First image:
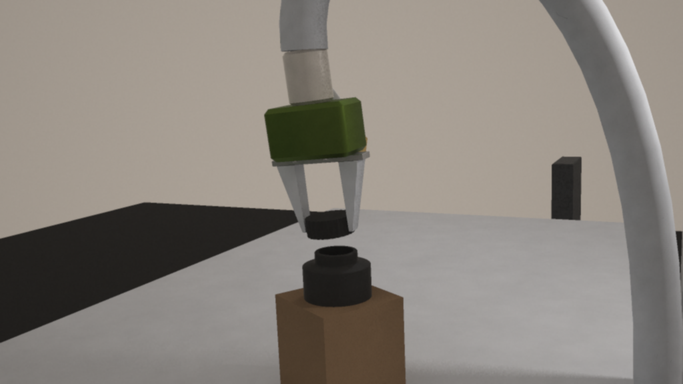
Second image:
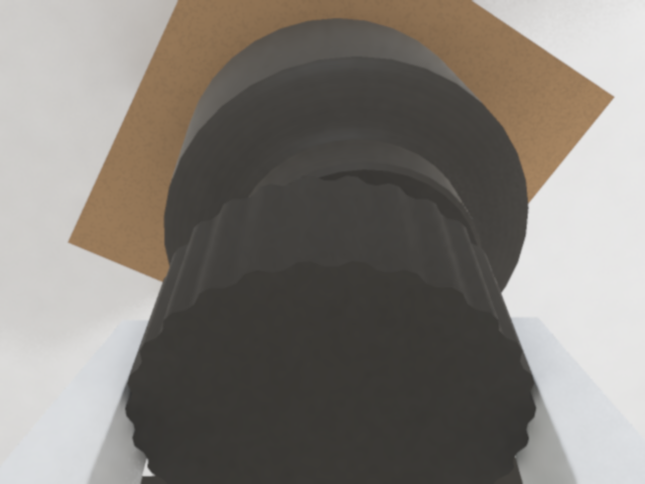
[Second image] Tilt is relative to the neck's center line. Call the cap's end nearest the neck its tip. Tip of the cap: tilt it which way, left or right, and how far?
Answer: 4.8° to the left
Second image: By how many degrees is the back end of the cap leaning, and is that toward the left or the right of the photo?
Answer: 4.8°, toward the left.
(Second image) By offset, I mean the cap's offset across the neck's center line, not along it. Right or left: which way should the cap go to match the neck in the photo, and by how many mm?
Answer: Right, 5.7 mm
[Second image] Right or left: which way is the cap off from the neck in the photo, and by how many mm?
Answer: Left, 5.7 mm
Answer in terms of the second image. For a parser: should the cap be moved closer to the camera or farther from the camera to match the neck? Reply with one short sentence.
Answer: It should be moved farther from the camera.
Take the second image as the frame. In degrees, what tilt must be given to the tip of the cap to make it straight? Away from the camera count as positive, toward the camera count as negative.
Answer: +2.2°
